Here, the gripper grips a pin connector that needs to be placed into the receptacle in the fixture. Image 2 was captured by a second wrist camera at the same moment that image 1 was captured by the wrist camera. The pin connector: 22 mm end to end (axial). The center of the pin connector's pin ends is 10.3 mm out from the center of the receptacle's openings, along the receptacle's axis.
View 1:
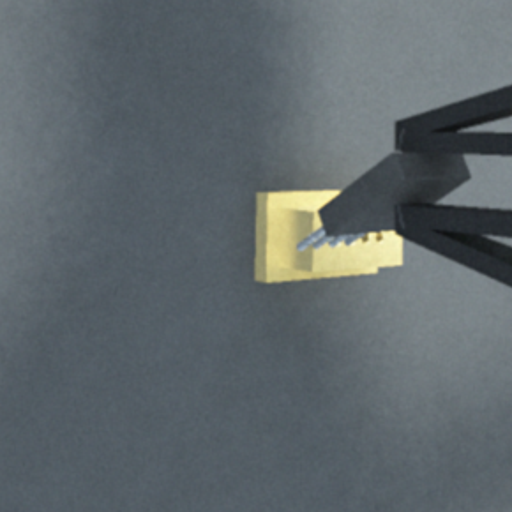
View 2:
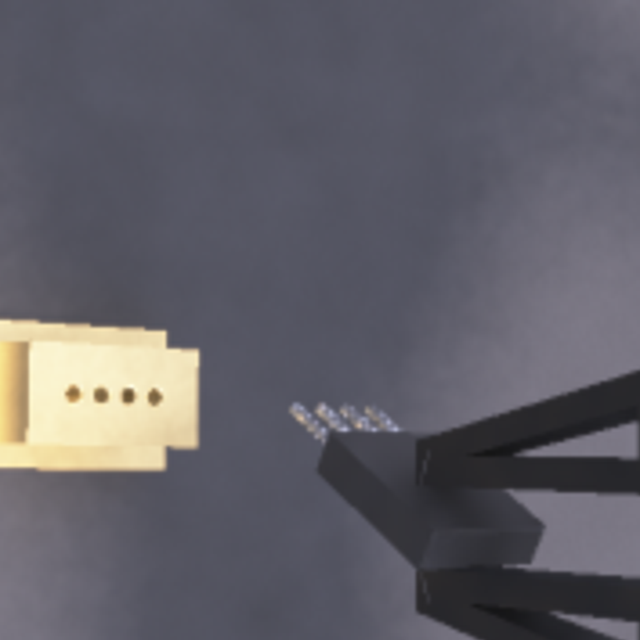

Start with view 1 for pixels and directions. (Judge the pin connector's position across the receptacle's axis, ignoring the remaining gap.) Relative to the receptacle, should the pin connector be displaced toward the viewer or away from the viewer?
Away from the viewer
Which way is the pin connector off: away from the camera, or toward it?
toward
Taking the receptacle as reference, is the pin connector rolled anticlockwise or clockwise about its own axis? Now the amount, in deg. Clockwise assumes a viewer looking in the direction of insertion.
1° anticlockwise
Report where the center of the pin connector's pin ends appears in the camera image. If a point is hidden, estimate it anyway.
(323, 245)
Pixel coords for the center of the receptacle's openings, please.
(359, 238)
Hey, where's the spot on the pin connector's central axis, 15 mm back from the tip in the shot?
(397, 191)
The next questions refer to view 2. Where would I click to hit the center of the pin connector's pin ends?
(333, 409)
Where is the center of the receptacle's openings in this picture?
(116, 395)
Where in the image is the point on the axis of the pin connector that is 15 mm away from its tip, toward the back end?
(434, 502)
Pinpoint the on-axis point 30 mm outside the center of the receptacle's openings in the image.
(351, 392)
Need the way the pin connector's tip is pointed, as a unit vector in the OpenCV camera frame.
[-0.58, -0.49, 0.65]
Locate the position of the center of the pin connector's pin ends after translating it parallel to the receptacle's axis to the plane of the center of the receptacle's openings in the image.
(258, 409)
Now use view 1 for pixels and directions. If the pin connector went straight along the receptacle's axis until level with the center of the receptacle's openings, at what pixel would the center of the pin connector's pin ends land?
(274, 238)
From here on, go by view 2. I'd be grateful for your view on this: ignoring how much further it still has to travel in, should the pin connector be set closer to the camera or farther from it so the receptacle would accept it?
closer
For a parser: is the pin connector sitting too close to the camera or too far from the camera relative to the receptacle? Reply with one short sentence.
It is too far from the camera.
